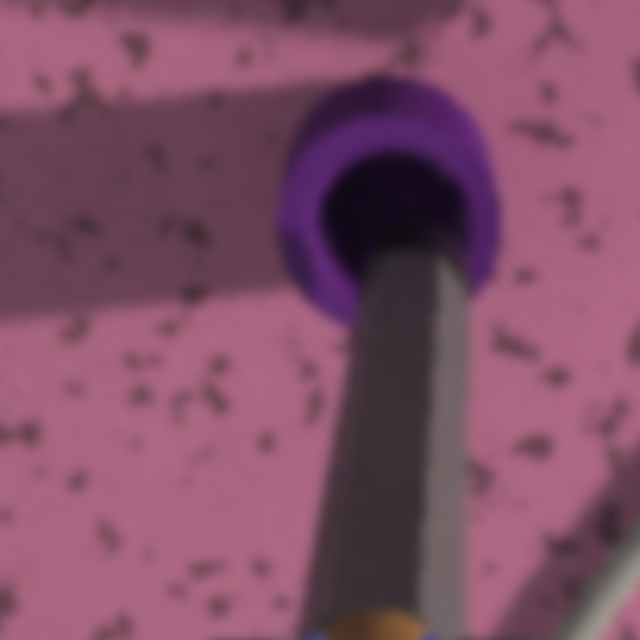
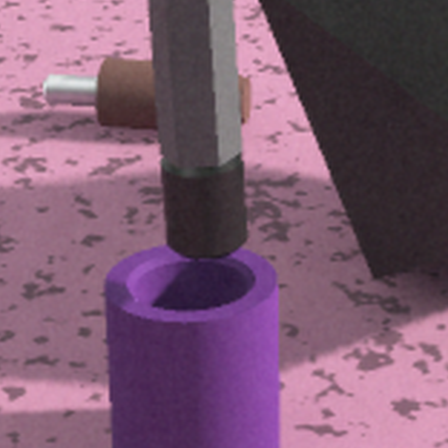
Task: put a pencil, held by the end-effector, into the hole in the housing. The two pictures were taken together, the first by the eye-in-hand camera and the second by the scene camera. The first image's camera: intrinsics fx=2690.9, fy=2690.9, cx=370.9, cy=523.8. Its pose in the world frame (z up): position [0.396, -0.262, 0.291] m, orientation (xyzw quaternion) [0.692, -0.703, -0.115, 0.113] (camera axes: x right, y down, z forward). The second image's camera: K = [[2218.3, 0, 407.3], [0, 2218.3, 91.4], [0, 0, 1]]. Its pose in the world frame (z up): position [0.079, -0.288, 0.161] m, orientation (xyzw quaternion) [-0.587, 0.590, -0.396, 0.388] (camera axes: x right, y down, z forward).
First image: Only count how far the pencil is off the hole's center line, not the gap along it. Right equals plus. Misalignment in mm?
2.6 mm

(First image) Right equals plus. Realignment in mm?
-2.6 mm

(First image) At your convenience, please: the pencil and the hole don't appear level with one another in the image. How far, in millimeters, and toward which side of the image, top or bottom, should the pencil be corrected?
Toward the top, 3.1 mm

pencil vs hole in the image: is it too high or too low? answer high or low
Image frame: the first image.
low

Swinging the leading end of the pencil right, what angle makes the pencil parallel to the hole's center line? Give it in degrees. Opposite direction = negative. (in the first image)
-2

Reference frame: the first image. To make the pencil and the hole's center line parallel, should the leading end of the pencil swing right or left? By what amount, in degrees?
left, 2°

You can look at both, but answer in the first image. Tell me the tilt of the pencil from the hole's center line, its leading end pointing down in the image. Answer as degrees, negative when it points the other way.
1

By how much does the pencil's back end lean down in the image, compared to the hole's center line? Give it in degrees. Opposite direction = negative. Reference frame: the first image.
-1

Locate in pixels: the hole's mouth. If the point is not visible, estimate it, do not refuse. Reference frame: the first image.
(389, 227)

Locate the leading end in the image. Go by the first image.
(416, 272)

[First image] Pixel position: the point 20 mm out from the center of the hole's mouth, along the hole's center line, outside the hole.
(391, 273)

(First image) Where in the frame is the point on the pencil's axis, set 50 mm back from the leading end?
(403, 406)

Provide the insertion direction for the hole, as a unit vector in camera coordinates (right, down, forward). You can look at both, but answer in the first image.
[0.00, -0.32, 0.95]

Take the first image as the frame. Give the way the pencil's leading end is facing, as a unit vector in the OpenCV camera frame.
[0.04, -0.30, 0.95]

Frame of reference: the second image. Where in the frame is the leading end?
(207, 245)

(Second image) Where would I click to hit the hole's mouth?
(191, 280)

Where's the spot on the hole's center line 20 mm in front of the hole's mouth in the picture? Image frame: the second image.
(186, 141)

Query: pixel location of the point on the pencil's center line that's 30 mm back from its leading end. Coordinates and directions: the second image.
(192, 27)

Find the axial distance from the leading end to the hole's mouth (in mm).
6.7 mm

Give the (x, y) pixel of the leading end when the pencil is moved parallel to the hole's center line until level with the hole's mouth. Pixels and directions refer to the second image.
(209, 291)

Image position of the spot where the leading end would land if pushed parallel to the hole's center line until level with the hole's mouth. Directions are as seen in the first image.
(415, 257)
